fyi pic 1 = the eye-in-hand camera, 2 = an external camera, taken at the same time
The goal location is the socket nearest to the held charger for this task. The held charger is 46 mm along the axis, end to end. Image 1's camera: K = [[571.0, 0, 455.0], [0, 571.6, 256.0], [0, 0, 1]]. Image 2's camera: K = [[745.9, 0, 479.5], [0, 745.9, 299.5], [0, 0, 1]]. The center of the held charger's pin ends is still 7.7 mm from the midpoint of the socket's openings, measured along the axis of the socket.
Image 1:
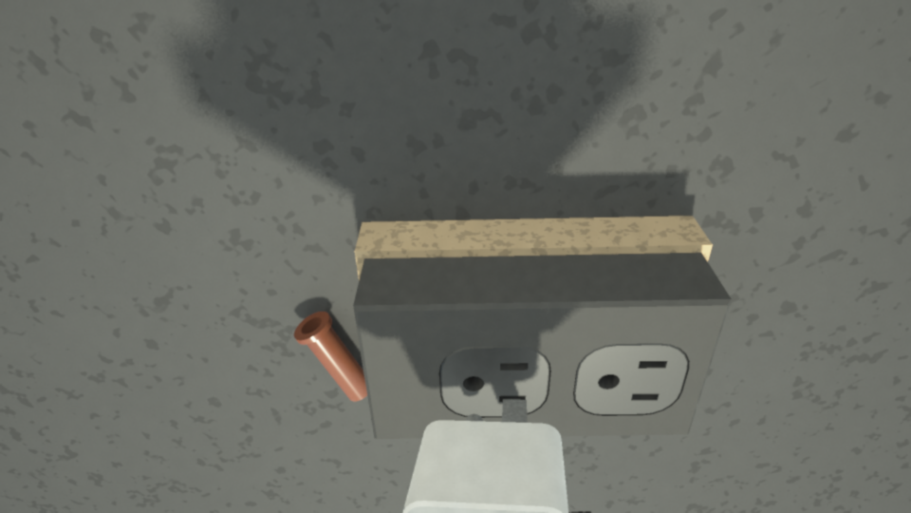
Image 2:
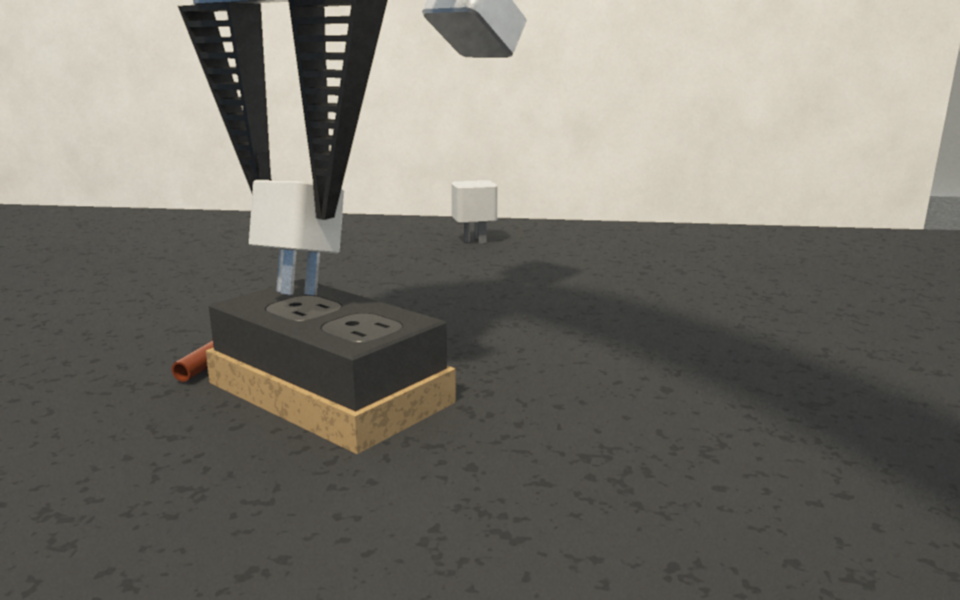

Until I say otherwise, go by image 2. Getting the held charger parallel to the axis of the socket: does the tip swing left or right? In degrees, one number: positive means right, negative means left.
9
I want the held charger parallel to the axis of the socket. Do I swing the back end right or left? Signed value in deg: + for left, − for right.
9
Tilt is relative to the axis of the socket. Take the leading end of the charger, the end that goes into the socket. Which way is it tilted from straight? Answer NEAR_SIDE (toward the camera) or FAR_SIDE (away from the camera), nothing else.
NEAR_SIDE
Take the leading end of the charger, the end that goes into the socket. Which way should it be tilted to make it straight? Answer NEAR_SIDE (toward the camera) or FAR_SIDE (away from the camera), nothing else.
FAR_SIDE
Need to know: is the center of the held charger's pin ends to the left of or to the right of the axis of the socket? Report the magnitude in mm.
5.0 mm left
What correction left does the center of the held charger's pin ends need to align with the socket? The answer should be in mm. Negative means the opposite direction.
-5.0
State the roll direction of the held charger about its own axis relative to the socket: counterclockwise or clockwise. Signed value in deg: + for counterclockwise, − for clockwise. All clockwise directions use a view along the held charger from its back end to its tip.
2
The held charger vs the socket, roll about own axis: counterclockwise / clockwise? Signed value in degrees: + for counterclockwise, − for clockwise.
2
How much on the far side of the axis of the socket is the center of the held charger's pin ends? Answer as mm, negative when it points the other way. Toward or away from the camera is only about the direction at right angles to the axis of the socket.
-3.7
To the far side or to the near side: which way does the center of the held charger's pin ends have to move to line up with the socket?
Far side
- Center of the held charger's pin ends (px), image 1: [496, 420]
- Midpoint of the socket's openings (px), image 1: [494, 383]
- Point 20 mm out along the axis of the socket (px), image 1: [499, 443]
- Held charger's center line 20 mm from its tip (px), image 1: [492, 470]
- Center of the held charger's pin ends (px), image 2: [290, 293]
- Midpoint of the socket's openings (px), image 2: [303, 307]
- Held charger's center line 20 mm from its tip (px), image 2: [294, 247]
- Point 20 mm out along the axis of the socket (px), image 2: [300, 263]
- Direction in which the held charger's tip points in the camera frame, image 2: [-0.09, 0.99, 0.05]
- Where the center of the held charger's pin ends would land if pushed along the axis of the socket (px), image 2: [292, 311]
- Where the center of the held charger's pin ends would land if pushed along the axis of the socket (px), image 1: [494, 399]
